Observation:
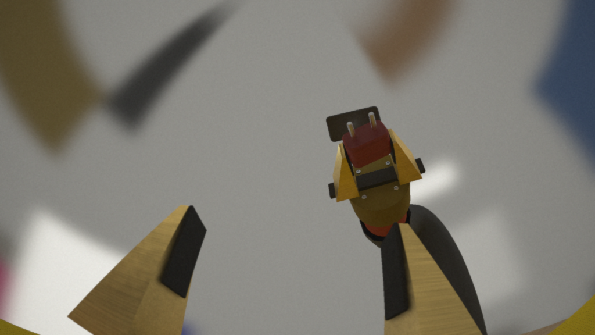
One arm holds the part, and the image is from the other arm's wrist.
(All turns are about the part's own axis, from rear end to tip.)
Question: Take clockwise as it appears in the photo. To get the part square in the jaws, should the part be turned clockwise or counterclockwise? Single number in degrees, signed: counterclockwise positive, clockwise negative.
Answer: -11
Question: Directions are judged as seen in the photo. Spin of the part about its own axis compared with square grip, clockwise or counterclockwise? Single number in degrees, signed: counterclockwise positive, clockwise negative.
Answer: 11
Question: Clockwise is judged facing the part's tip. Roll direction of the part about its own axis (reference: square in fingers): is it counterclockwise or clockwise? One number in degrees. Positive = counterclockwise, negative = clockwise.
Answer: 11
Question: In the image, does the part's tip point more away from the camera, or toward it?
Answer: toward
